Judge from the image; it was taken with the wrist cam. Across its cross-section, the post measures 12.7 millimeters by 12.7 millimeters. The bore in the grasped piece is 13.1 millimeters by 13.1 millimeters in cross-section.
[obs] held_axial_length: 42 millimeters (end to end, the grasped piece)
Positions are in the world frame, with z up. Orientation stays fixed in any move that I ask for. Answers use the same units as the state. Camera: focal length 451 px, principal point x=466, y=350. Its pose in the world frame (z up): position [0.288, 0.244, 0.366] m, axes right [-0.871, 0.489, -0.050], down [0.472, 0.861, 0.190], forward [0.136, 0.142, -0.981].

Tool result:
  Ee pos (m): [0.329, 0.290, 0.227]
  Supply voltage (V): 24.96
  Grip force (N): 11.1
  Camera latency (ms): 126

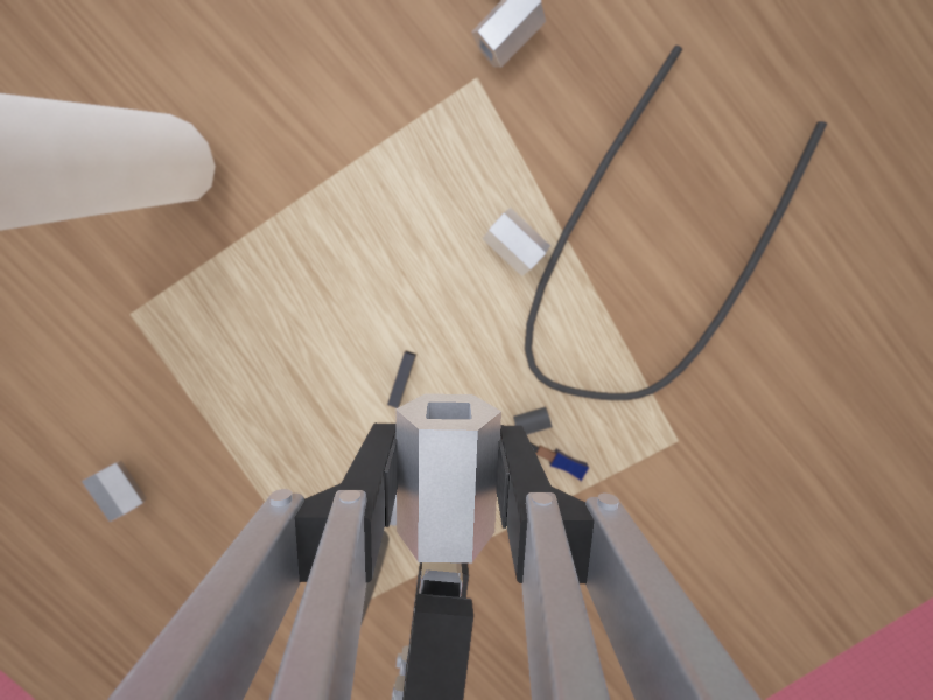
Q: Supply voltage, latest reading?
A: 24.96 V
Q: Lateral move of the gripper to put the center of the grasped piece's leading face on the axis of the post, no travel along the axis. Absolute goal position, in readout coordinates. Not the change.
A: [0.329, 0.290, 0.229]
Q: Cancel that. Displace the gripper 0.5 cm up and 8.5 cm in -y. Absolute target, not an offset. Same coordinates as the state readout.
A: [0.329, 0.205, 0.232]
